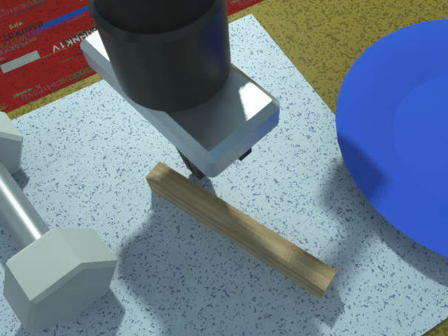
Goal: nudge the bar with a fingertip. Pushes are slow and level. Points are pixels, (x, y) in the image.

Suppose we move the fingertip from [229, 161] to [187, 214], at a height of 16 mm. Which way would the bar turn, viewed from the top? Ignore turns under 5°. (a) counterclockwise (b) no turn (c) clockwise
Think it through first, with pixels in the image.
In the image, it goes mostly down.
The center of mass is at [236, 227].
The push's line passes left of the center of mass.
Pushing down, left of the center of mass, turns it counterclockwise.
Answer: a
